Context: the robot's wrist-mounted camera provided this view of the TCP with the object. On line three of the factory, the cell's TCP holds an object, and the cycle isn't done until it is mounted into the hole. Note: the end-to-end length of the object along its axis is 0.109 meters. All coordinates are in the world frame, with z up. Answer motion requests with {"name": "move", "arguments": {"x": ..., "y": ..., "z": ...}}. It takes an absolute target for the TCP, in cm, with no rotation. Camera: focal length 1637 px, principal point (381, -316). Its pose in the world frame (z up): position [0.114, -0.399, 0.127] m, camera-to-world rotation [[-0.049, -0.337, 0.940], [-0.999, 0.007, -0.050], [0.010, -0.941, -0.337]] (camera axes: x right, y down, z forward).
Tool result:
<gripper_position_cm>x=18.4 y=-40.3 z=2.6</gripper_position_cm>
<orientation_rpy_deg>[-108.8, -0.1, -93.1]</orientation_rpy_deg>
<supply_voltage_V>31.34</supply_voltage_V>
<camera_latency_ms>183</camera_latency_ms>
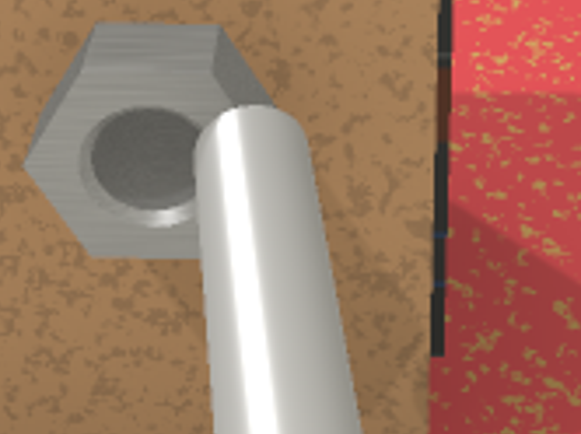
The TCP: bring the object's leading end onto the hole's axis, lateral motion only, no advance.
{"name": "move", "arguments": {"x": 18.5, "y": -39.2, "z": 2.2}}
